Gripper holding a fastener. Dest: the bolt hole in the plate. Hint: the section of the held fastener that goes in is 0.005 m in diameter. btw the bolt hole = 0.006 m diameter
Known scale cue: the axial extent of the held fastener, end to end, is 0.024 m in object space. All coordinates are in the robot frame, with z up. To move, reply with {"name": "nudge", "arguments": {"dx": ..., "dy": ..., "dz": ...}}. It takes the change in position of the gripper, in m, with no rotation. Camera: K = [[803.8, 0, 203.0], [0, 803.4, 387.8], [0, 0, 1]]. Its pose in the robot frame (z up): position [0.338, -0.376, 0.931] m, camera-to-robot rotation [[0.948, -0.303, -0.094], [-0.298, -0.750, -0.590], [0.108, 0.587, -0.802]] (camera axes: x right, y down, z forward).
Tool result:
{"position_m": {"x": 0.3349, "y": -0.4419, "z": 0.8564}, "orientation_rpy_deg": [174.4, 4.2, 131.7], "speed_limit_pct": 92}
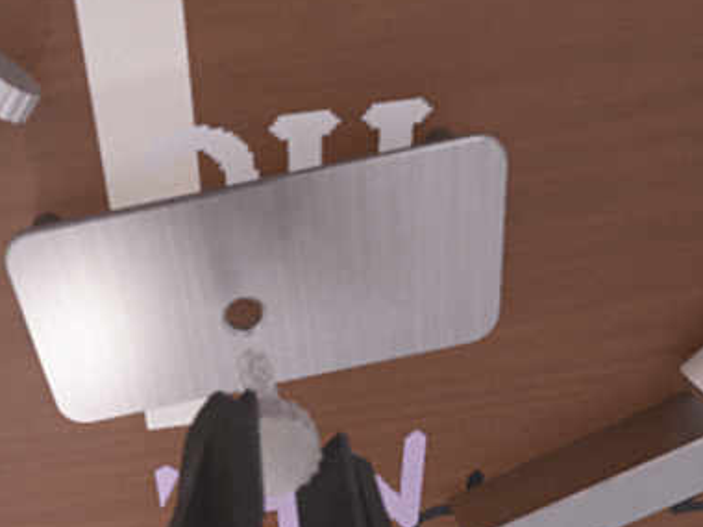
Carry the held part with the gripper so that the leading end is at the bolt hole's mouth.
{"name": "nudge", "arguments": {"dx": 0.0008, "dy": 0.0010, "dz": -0.0109}}
